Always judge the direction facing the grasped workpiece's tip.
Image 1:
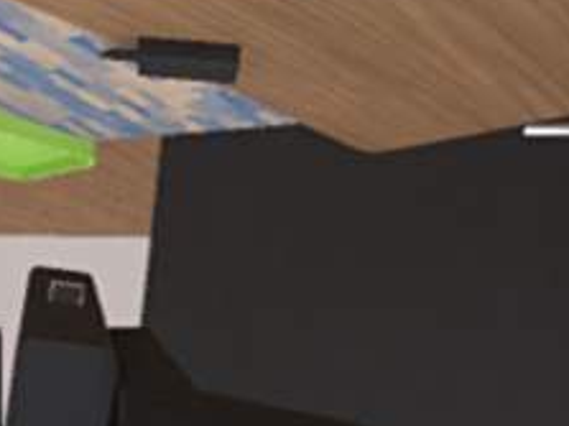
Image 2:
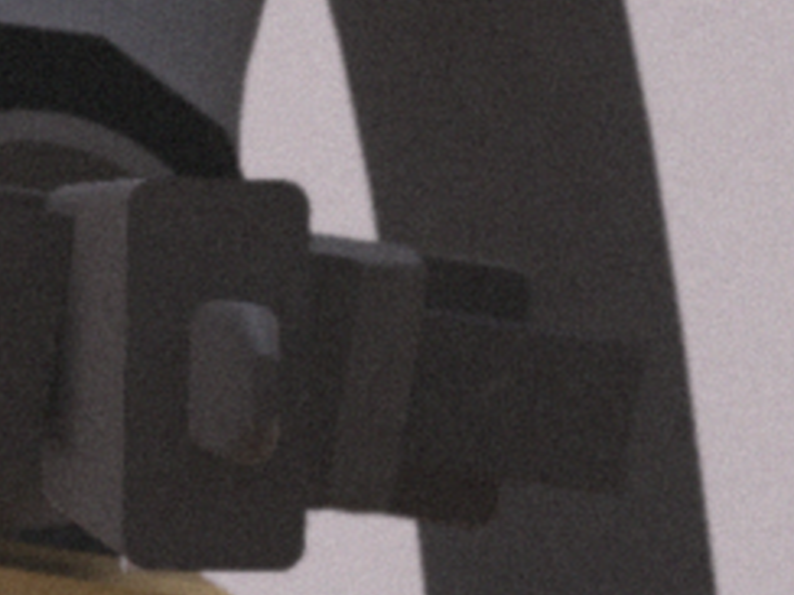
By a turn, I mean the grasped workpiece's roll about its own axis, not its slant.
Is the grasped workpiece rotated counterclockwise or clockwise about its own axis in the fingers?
counterclockwise
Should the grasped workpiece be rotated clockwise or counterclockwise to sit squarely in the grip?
clockwise
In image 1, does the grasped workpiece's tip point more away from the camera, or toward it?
away
